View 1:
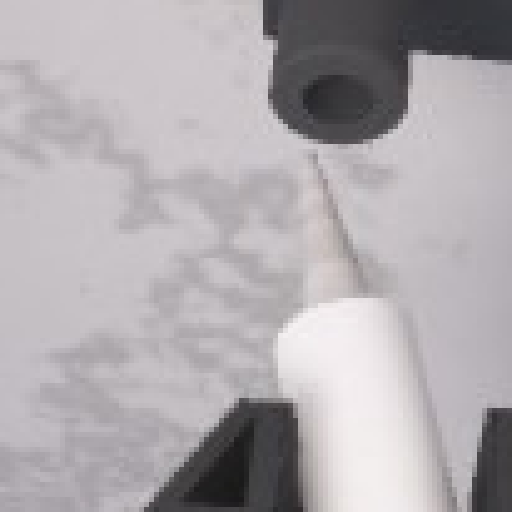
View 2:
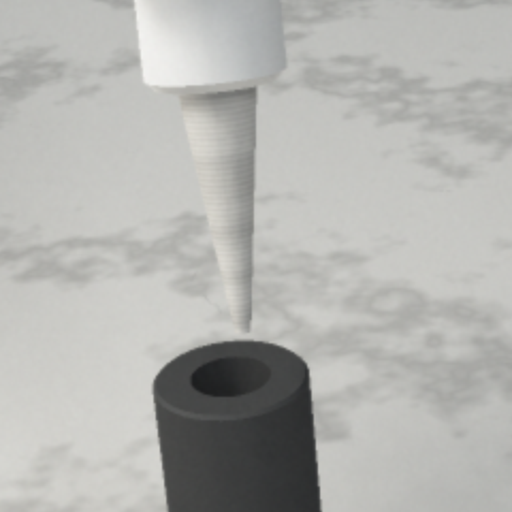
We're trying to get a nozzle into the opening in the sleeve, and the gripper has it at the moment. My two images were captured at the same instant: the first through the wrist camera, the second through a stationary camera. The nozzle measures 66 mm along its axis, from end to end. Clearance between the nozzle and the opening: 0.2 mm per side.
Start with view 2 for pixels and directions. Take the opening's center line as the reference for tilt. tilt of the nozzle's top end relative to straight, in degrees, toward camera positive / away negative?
-12.6°
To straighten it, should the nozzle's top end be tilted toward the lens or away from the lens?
Toward the lens, 12.6 degrees.
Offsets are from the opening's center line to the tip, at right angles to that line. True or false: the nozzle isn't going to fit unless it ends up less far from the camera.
False
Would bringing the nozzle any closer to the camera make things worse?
Yes
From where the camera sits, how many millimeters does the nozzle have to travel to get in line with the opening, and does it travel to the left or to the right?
2 mm, to the left
